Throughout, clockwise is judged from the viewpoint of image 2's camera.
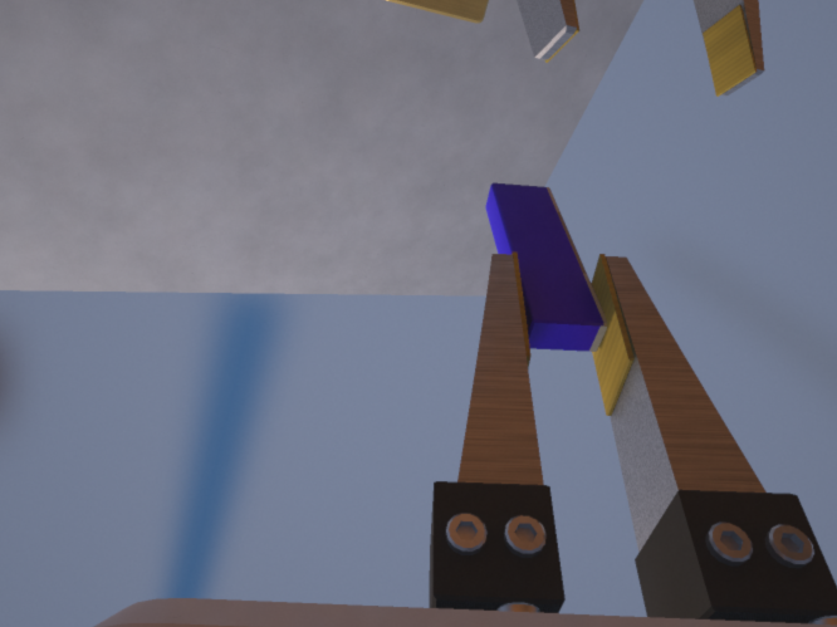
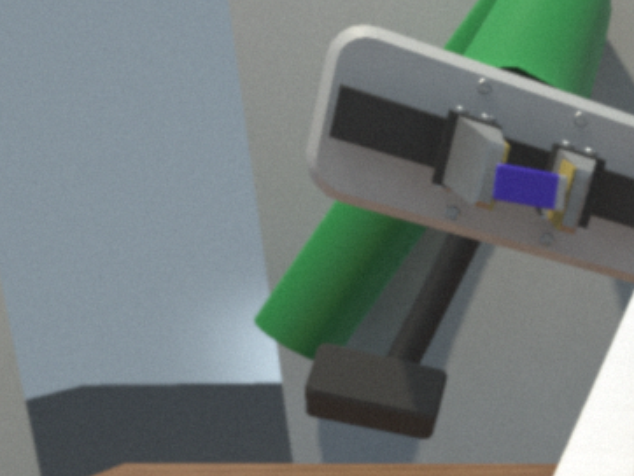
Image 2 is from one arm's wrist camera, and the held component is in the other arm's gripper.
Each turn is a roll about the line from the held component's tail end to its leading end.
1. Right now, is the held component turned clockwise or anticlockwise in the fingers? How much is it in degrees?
7 deg anticlockwise

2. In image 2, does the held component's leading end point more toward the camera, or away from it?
toward
